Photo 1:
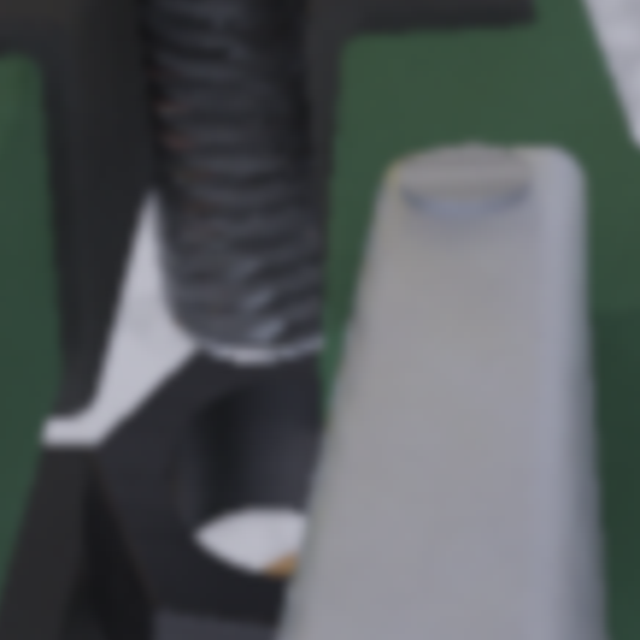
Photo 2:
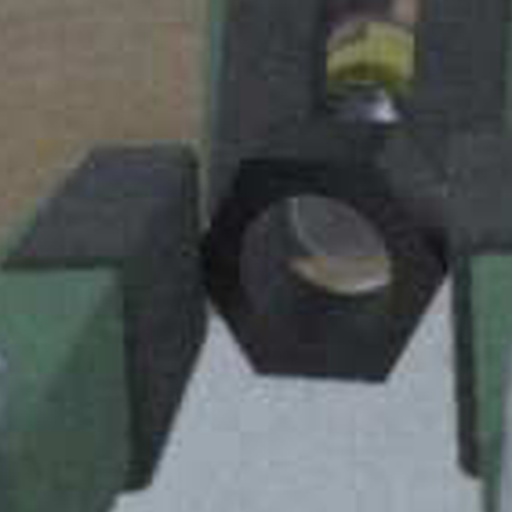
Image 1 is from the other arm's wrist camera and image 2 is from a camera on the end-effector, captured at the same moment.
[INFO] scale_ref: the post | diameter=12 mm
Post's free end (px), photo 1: [271, 288]
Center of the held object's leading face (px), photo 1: [285, 472]
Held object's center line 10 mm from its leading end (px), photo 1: [273, 603]
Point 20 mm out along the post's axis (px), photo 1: [307, 580]
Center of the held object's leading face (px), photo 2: [343, 222]
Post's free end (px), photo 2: [351, 207]
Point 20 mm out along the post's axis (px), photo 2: [338, 282]
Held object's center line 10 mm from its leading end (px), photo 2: [315, 269]
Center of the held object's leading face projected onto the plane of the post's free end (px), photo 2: [350, 186]
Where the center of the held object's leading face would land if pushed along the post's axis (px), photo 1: [266, 313]

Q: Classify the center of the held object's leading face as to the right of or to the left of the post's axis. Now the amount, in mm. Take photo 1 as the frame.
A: 0.4 mm left

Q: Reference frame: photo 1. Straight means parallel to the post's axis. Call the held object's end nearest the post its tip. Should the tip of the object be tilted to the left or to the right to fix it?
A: The tip should be tilted to the left.

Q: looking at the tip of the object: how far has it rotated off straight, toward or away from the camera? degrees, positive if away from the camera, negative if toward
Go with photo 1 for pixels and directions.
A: -6°

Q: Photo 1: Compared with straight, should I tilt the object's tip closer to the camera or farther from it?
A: Farther from the camera.

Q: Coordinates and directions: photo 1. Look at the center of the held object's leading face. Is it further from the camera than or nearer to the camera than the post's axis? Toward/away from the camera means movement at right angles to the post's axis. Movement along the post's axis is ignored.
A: Nearer

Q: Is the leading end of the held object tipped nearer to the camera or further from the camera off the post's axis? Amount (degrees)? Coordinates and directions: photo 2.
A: 6° nearer

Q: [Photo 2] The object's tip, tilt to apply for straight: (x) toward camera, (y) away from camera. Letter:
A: y
